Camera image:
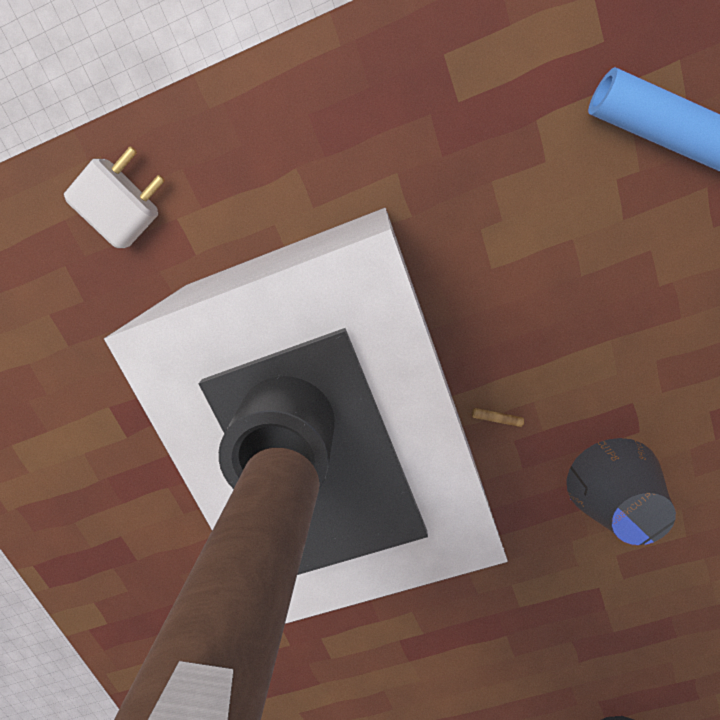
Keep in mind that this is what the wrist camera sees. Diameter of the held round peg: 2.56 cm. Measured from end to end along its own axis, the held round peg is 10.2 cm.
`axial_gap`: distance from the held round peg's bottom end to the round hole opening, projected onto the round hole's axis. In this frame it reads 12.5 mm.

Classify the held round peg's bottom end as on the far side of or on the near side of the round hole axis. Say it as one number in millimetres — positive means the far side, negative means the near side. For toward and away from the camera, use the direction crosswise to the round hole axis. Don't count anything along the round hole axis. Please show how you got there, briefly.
Tip at (282,478), round hole at (273,461)
Gap along the axis ≈ 12.5 mm
Pushed straight in, it lands at (287,459)
Its miss has a component of 5.7 px to the near side
Scale that way ≈ 2.43 px/mm
Offset = 5.7 / 2.43 = 2.3 mm
Answer: -2.3

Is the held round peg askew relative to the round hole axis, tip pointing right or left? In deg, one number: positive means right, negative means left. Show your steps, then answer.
Tip at (282,478)
50 mm back along its center line: (240,588)
If it were straight, that would be at (249,590)
The difference has a component of 9.3 px left
At about 4.05 px/mm, that's 9.3 / 4.05 = 2.3 mm
Its back end leans asin(2.3 / 50) = 3° that way, so its tip points right
Answer: 3
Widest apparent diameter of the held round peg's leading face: 64 px
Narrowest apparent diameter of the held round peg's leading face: 55 px
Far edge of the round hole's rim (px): (264,490)
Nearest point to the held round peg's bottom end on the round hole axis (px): (266,480)
